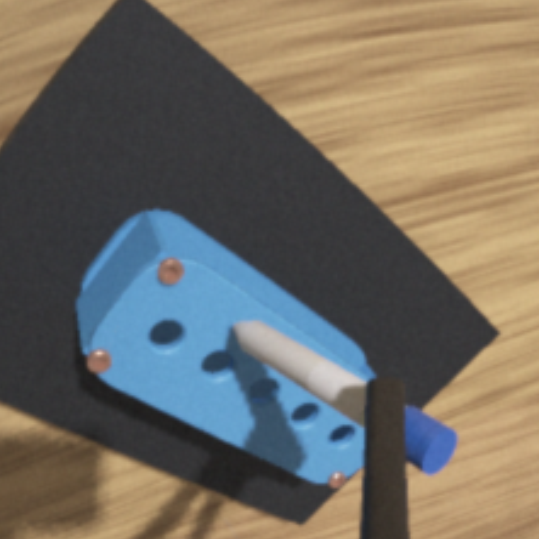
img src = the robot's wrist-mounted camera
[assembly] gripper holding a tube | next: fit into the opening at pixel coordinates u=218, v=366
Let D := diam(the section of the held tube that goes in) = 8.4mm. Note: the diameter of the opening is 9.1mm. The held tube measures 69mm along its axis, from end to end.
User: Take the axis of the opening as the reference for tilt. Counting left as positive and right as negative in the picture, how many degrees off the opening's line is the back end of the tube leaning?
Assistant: -20°

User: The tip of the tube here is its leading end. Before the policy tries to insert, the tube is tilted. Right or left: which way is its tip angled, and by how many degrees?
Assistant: Left, 20 degrees

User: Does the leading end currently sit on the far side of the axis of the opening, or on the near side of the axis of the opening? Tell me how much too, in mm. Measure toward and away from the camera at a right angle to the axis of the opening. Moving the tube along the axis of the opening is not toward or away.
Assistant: near side, 12 mm

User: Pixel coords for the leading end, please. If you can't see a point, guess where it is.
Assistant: [236, 326]

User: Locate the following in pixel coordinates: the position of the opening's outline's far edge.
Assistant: [224, 377]

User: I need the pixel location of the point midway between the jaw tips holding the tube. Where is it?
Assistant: [384, 415]

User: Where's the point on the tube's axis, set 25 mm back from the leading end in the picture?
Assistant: [297, 363]

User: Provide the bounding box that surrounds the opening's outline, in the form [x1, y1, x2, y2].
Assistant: [202, 352, 234, 379]

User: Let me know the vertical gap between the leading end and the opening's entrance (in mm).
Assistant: 3 mm

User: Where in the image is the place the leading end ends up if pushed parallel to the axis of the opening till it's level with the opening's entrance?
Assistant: [232, 319]
